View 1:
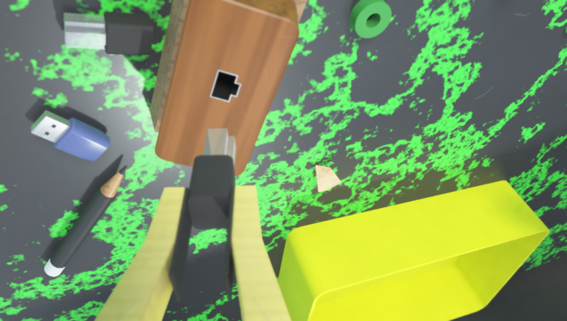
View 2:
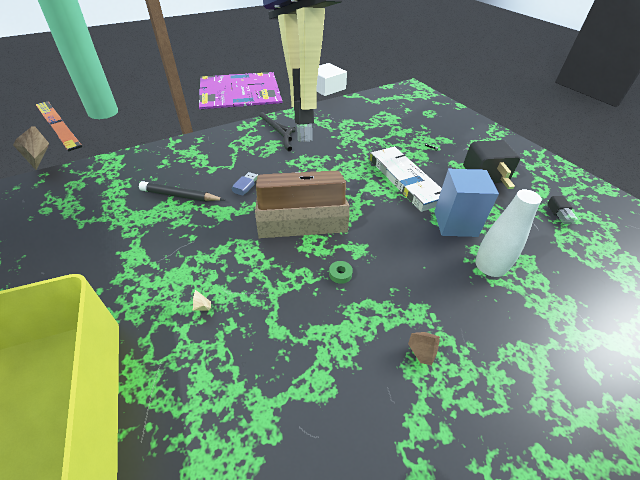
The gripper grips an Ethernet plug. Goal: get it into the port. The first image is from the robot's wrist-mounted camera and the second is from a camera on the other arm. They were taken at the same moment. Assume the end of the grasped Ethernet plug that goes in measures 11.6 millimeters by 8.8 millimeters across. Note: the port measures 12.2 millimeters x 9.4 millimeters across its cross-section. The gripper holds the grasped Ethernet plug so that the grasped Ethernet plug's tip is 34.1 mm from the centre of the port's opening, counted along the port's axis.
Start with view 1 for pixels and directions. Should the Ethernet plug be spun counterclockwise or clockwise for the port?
Clockwise
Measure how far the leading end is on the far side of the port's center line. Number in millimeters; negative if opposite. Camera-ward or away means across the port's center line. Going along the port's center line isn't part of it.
0
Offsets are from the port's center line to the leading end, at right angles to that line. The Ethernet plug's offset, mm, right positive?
1 mm
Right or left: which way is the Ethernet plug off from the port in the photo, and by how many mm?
Right, 1 mm
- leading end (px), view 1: [219, 141]
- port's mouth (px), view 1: [223, 86]
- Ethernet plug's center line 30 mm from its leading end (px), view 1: [211, 205]
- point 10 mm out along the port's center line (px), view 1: [221, 100]
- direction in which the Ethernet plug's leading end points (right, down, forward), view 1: [-0.03, -0.66, 0.75]
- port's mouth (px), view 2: [306, 177]
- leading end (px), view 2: [305, 140]
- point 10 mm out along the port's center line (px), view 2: [306, 167]
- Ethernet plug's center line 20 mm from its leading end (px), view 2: [304, 117]
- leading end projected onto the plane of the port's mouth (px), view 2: [306, 177]
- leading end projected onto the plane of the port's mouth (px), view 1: [225, 87]
